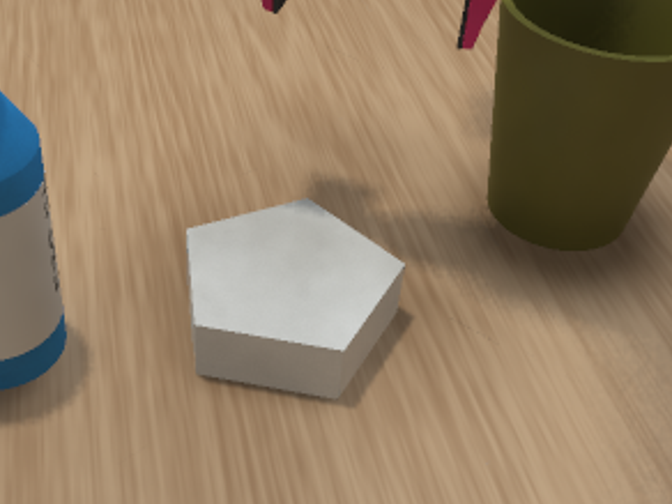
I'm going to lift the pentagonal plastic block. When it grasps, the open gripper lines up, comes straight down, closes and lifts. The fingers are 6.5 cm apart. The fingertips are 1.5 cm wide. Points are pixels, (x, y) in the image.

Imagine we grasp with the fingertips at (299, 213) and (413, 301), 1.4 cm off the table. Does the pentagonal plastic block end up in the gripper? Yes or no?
Yes
